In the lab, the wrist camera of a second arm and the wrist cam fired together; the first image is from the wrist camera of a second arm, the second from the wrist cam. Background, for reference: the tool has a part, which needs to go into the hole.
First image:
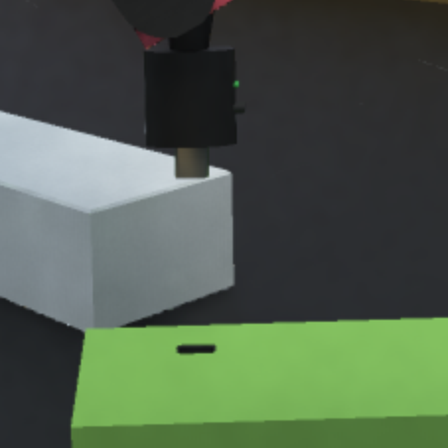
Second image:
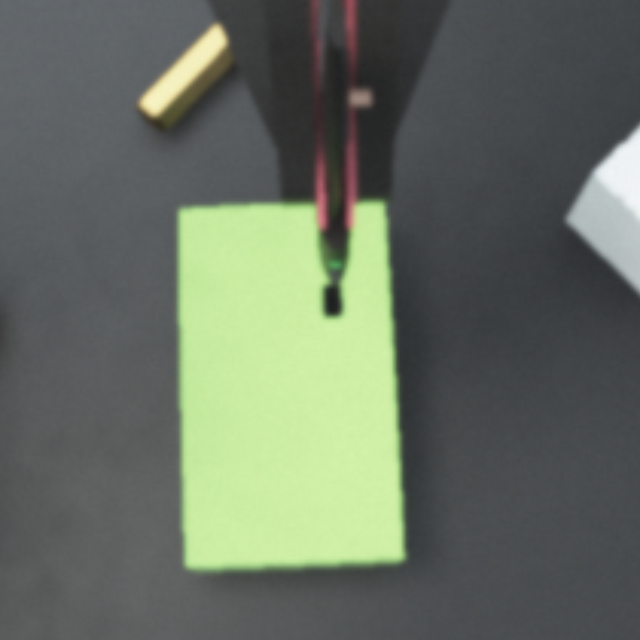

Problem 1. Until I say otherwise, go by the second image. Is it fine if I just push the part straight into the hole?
Yes. It's lined up and straight, so slide it straight in.
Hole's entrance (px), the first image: (196, 348)
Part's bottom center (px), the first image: (192, 176)
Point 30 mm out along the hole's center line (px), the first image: (191, 157)
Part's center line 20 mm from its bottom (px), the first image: (189, 45)
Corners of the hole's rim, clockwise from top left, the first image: (178, 345), (214, 344), (214, 352), (178, 353)
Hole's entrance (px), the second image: (332, 300)
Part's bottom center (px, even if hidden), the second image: (333, 248)
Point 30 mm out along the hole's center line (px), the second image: (333, 242)
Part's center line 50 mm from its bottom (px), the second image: (336, 93)
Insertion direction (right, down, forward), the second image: [0.01, 0.16, 0.99]
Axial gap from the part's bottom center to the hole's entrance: 27.2 mm
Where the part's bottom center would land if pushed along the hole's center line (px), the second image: (332, 300)
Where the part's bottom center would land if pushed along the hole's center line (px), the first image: (196, 348)
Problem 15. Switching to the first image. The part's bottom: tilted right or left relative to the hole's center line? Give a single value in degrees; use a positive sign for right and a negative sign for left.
0
